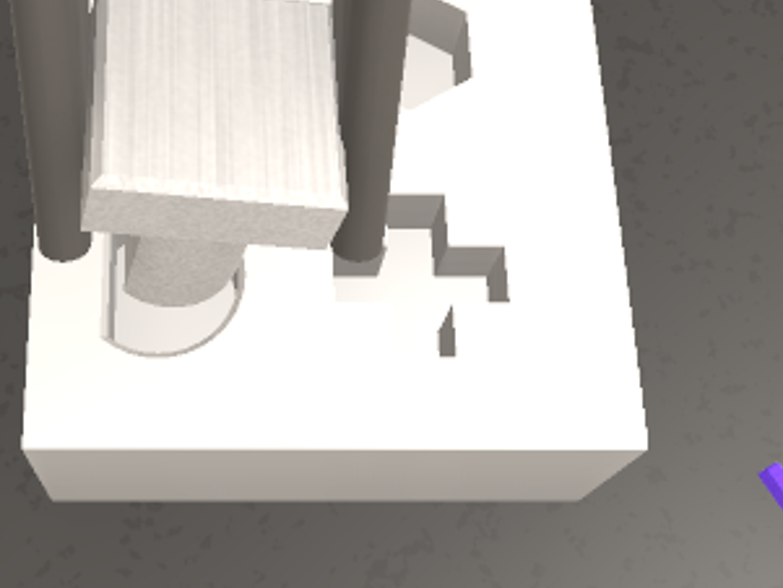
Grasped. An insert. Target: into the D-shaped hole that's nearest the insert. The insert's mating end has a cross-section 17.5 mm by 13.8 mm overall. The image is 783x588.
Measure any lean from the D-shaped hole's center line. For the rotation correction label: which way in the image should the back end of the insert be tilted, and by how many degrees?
Left, 11.6°
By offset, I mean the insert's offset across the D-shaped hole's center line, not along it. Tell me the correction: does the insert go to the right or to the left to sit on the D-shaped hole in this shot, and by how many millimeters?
To the left, 1.5 millimeters
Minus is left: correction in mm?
-1.5 mm
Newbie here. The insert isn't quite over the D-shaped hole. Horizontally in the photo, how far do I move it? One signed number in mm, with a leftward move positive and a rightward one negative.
+1.5 mm
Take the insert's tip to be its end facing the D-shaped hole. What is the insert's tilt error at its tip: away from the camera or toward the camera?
The tip is off by 6.6° toward the camera.
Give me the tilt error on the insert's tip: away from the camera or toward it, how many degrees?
Toward the camera, 6.6°
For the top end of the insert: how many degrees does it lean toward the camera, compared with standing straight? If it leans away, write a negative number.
-6.6°
